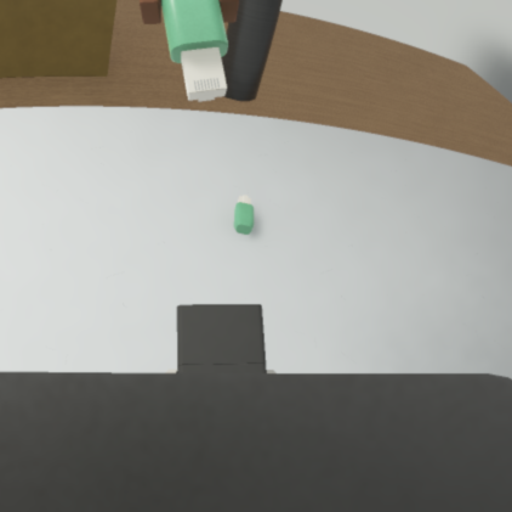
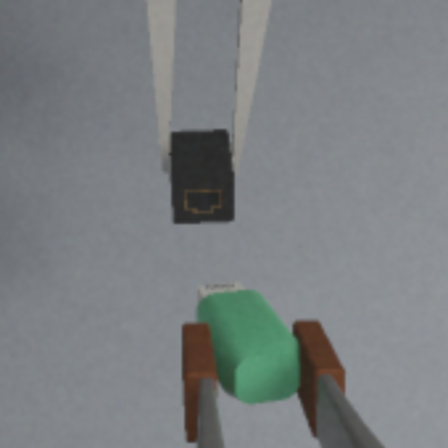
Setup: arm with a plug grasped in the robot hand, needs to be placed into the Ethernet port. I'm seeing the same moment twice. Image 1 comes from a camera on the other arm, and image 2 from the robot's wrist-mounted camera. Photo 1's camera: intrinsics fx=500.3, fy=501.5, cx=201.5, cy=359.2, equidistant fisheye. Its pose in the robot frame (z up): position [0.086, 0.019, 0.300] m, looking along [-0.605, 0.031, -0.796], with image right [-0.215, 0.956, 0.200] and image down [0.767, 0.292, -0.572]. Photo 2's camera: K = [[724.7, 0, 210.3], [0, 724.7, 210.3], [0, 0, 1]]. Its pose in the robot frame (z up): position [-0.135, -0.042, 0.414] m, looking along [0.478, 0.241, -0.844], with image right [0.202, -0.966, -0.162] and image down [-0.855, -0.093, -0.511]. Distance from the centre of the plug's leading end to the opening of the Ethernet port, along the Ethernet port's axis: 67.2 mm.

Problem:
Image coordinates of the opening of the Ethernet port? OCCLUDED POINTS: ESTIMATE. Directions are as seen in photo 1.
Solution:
[217, 318]

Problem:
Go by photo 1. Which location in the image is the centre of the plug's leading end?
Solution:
[207, 94]

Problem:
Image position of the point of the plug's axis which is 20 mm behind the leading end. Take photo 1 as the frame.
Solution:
[197, 40]

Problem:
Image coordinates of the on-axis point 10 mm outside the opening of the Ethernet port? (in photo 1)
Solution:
[215, 286]

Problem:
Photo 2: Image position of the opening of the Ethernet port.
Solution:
[203, 199]

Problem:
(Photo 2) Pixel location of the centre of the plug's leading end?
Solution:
[219, 295]

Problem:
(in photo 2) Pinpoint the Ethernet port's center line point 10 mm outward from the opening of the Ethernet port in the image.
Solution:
[204, 217]

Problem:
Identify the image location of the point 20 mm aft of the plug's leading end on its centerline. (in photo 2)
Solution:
[236, 324]

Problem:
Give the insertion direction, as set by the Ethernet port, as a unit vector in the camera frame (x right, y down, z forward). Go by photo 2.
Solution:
[-0.06, -0.63, 0.78]

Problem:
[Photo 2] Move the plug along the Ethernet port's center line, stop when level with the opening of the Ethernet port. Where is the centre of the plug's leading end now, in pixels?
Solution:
[206, 154]

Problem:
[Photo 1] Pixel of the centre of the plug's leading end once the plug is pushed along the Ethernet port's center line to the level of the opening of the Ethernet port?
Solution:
[216, 291]

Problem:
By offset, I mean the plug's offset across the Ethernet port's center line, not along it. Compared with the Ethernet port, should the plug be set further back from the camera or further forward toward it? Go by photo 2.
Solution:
Further back

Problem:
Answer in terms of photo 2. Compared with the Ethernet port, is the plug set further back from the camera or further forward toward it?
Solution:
Further forward

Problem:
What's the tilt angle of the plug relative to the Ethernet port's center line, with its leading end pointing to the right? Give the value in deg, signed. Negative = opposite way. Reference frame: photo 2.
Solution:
-10

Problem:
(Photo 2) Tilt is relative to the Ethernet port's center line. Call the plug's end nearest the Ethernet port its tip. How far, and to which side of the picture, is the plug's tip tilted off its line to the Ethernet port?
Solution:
10° to the left

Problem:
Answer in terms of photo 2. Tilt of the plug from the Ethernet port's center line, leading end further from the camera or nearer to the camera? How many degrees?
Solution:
23 degrees further

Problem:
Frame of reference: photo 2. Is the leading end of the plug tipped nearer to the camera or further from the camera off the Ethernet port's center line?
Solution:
Further

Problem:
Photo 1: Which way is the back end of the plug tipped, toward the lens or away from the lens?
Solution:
Toward the lens

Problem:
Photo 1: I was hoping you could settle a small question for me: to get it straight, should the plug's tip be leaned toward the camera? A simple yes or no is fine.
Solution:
Yes
